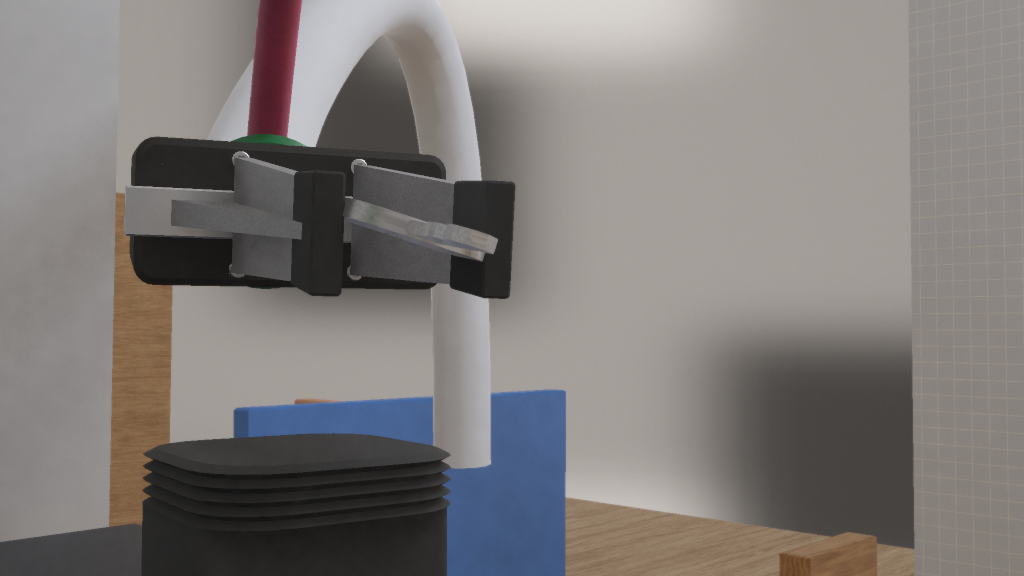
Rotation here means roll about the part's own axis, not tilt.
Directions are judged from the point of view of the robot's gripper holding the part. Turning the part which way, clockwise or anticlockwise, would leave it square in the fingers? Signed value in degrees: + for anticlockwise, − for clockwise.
-16
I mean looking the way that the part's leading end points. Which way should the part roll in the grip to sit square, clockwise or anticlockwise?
Clockwise
